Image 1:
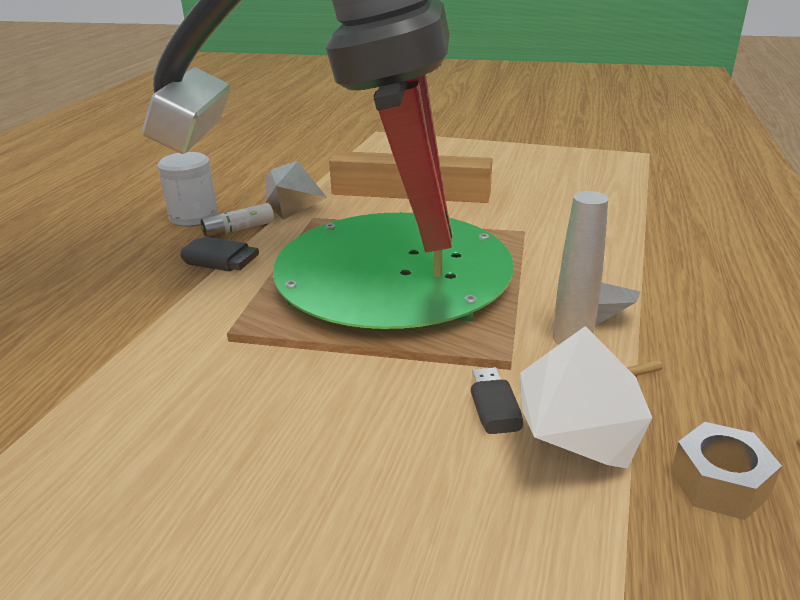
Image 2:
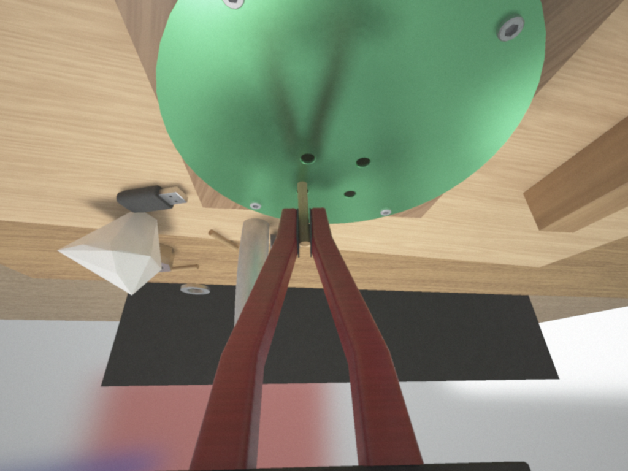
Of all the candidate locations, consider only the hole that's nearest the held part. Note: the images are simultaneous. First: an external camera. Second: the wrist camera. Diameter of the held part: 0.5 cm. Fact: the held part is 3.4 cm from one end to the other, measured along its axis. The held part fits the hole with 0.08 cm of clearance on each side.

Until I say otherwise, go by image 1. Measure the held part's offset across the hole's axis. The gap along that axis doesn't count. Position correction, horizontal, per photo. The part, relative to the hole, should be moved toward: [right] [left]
Right
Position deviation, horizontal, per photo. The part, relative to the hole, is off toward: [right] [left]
Left
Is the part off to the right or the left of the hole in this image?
The left
